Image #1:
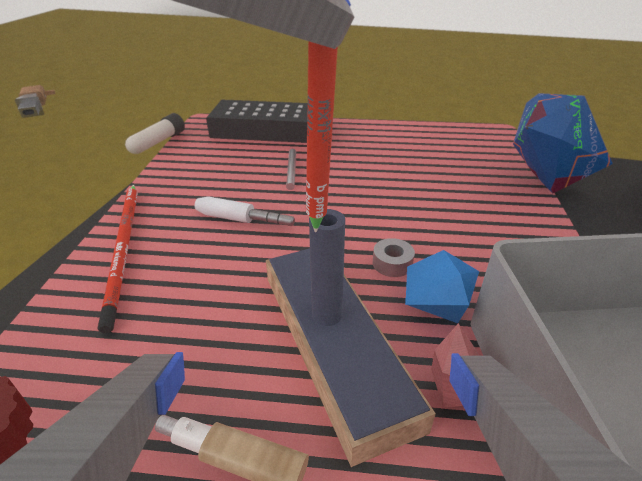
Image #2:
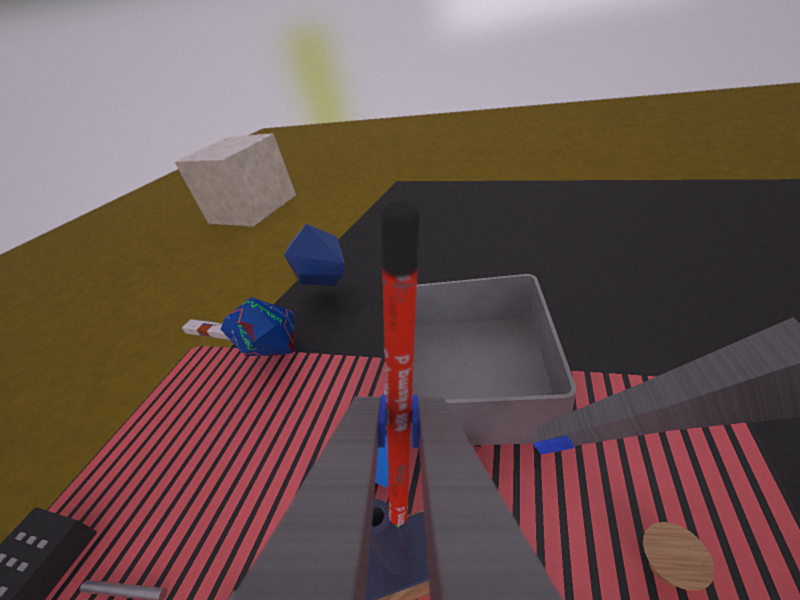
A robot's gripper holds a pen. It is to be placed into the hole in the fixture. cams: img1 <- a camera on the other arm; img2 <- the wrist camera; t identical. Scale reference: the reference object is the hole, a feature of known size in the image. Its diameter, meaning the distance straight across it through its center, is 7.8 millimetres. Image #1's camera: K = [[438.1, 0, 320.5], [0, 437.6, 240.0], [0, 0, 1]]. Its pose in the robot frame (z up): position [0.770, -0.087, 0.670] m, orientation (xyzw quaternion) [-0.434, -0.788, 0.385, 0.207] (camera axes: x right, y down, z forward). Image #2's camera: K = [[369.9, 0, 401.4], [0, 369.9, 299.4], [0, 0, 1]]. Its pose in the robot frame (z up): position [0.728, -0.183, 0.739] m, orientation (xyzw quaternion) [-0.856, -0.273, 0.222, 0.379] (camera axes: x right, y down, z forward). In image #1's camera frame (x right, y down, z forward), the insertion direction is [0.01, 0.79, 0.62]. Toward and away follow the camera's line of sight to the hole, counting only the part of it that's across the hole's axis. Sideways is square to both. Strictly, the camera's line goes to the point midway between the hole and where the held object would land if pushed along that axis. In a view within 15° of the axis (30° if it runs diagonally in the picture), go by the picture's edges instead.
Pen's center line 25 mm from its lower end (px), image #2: (398, 497)
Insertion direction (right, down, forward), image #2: [0.17, 0.77, 0.61]
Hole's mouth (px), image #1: (327, 219)
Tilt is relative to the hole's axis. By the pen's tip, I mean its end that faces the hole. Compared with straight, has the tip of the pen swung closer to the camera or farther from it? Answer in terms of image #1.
farther
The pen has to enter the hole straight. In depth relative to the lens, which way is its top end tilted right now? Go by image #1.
Toward the lens
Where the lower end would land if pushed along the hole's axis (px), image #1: (315, 237)
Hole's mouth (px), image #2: (374, 516)
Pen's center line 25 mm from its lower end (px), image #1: (317, 177)
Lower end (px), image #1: (315, 231)
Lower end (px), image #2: (398, 526)
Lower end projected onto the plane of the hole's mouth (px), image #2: (399, 529)
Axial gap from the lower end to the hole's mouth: 2.8 mm
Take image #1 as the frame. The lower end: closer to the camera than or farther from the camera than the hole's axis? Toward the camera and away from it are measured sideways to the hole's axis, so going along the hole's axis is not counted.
Closer
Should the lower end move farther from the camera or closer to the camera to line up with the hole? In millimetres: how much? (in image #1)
11.3 mm farther
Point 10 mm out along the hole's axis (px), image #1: (327, 196)
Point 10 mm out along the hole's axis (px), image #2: (369, 506)
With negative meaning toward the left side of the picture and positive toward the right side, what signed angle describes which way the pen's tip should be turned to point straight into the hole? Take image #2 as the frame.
+10°
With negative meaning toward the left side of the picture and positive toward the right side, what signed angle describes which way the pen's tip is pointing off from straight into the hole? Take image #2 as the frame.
-10°
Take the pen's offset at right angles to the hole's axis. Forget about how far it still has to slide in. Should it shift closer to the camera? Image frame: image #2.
No
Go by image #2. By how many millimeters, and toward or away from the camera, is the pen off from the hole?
10.2 mm toward the camera.
